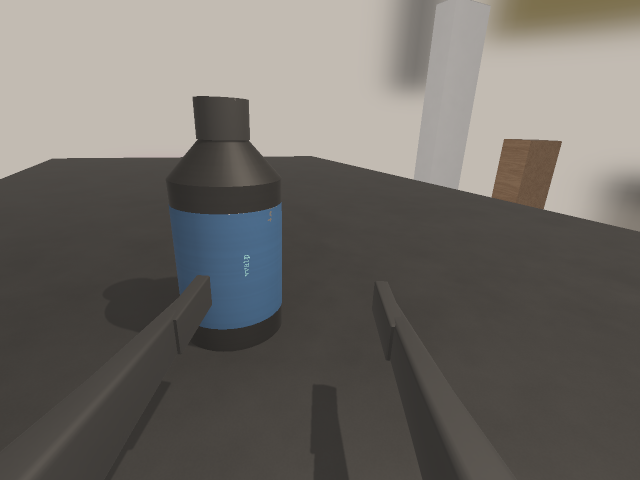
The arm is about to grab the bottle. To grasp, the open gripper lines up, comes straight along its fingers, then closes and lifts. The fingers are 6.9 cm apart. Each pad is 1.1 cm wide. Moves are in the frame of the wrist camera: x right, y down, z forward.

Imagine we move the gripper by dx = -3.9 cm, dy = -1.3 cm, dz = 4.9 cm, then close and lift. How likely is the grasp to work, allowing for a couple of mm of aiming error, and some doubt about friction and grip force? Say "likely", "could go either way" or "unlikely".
could go either way

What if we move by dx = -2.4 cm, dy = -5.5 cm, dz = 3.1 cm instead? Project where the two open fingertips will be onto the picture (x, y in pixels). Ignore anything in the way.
(185, 176) and (317, 181)

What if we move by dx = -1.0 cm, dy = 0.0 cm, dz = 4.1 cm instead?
(218, 278) and (343, 282)

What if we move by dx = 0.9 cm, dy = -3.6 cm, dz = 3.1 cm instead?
(249, 211) and (380, 215)

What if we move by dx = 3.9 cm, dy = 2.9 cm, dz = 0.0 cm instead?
(303, 359) and (465, 364)
